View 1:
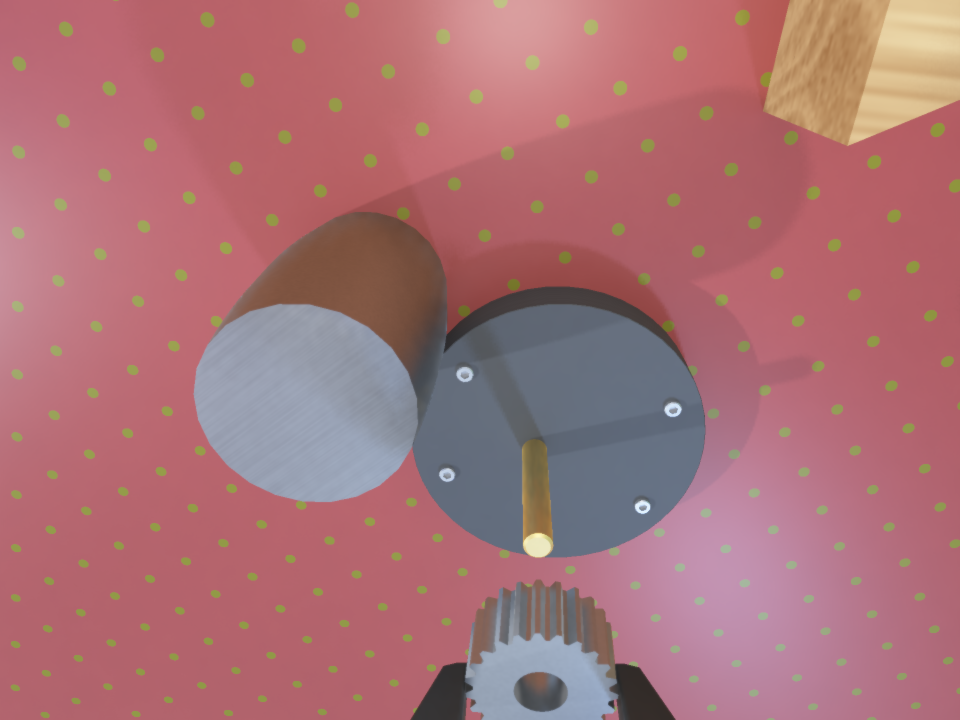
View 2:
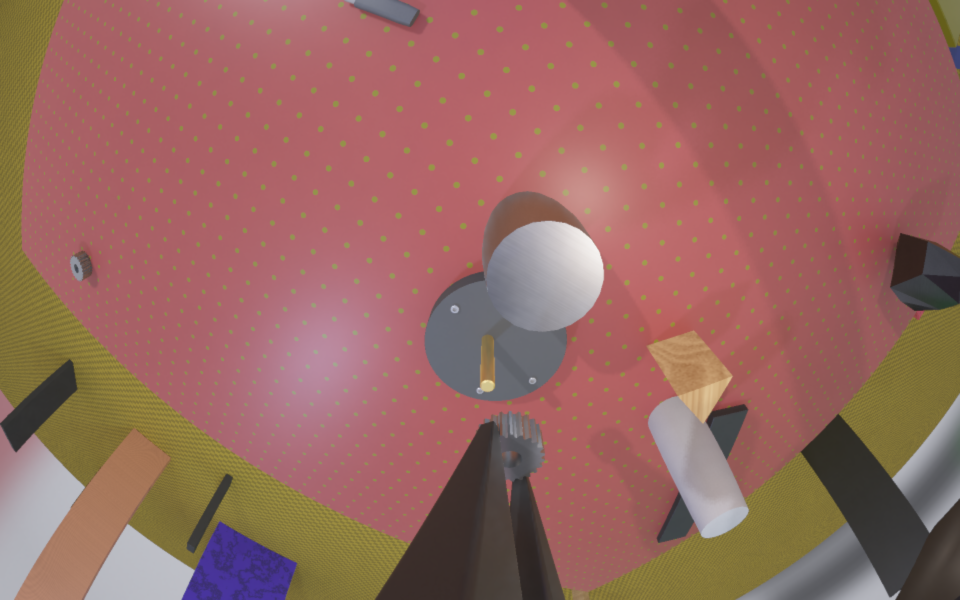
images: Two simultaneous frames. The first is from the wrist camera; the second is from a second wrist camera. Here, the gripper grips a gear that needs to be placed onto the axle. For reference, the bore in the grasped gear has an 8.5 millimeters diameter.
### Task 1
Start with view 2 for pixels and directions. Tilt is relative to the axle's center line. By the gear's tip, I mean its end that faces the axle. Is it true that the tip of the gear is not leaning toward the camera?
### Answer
Yes

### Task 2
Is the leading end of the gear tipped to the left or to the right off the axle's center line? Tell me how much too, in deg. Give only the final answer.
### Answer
0°

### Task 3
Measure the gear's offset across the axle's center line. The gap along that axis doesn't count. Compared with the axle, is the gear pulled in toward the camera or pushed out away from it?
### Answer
Pulled in

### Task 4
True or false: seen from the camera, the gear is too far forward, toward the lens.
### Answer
True
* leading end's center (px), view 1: [541, 635]
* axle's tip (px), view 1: [538, 547]
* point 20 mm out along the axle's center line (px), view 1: [541, 614]
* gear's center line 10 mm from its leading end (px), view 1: [540, 682]
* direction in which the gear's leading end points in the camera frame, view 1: [0.07, -0.40, 0.91]
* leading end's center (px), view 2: [508, 435]
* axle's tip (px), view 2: [487, 386]
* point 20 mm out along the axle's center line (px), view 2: [487, 417]
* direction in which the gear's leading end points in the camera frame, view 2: [0.02, -0.39, 0.92]
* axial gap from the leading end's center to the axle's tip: 3.4 cm
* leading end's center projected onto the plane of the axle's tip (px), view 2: [505, 379]
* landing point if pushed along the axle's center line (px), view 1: [536, 514]

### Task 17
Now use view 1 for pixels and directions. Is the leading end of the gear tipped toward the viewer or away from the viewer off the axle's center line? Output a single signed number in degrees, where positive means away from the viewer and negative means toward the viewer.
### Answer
1
